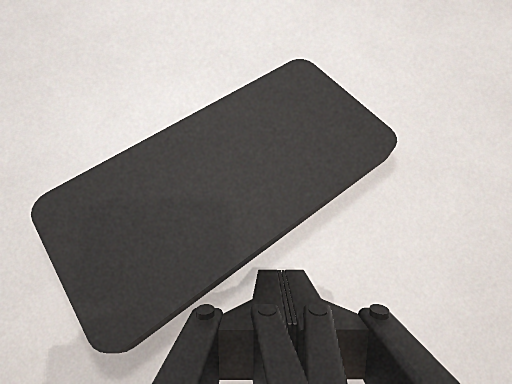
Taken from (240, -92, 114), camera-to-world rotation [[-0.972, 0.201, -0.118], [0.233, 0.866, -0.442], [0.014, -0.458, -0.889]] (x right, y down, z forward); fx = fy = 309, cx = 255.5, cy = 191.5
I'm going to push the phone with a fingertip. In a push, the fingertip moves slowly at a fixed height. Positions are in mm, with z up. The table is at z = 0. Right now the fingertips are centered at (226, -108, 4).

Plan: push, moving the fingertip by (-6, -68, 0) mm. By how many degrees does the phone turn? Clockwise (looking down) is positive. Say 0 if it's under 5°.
-23

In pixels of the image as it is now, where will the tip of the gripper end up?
(253, 130)

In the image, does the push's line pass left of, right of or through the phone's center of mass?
Right of it

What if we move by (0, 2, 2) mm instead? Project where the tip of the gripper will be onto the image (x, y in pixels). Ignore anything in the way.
(282, 292)

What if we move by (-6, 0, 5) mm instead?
(298, 281)

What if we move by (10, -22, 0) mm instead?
(238, 235)
